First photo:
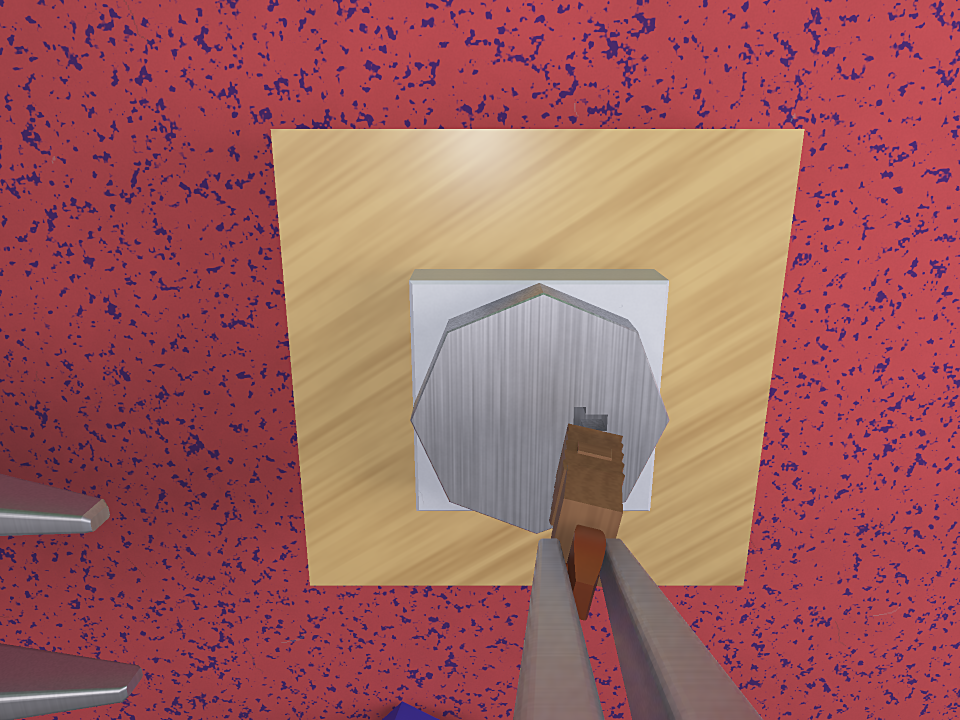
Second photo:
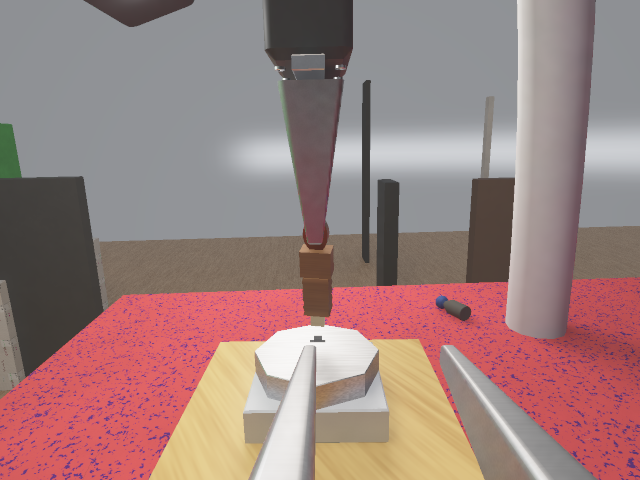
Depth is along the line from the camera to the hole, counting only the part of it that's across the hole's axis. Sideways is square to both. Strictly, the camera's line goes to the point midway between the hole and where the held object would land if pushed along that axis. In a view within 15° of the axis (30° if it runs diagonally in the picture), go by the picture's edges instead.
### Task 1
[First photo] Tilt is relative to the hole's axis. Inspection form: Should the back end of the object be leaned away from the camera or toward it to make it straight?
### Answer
The back end should be leaned 4° away from the camera.
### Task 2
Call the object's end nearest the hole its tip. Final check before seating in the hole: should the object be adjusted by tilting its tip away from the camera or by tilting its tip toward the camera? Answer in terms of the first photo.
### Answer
It should be adjusted by tilting its tip 4° toward the camera.
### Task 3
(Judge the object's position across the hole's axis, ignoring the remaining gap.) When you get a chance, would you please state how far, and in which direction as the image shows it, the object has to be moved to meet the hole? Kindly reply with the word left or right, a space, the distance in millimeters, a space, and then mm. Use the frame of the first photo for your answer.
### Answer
right 2 mm
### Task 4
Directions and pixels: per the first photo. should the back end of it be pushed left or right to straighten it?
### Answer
right
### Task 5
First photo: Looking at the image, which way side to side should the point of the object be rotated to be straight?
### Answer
Left
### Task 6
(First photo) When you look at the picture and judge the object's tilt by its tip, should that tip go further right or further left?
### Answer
The tip should go further left.
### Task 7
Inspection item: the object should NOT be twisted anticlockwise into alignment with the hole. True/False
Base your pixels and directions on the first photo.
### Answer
False
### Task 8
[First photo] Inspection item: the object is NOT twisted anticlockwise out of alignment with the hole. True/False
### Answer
True
